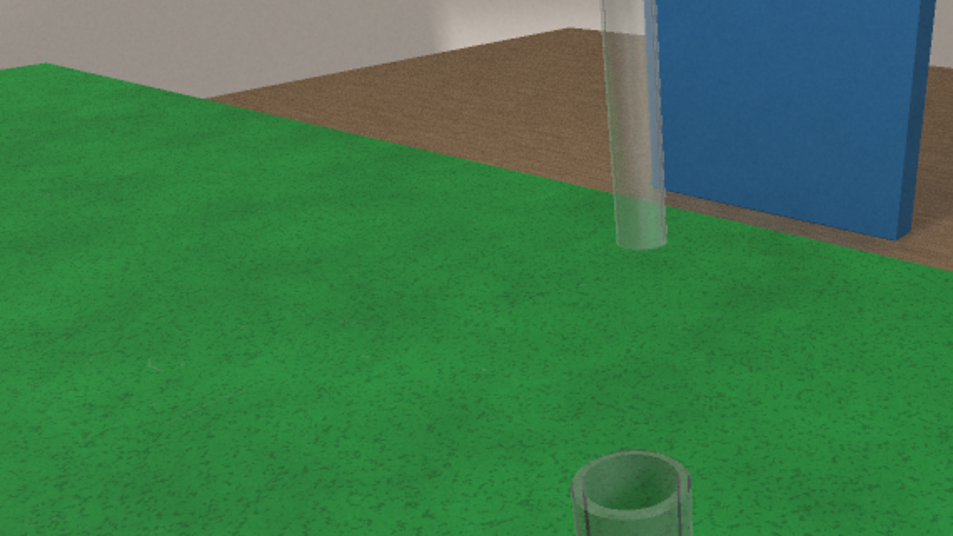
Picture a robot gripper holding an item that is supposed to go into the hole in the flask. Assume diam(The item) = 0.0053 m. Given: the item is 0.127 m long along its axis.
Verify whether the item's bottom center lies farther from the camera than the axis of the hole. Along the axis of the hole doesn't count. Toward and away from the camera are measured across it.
Yes
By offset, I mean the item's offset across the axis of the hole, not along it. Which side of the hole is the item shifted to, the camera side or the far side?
The far side, 2.3 mm.
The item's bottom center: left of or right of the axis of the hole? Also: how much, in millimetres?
2.9 mm right
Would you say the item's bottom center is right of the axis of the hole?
Yes
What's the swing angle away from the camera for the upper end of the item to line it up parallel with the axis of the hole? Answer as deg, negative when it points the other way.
-5
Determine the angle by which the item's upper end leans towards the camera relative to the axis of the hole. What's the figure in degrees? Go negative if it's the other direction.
-5
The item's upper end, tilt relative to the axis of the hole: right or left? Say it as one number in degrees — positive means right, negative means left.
0
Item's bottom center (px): [642, 242]
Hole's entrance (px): [630, 480]
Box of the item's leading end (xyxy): [617, 235, 667, 249]
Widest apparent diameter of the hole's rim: 98 px
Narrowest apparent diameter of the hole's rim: 55 px
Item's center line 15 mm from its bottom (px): [633, 90]
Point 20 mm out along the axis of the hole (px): [620, 328]
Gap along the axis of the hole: 28.7 mm
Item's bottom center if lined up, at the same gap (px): [614, 251]
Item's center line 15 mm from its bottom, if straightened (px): [634, 92]
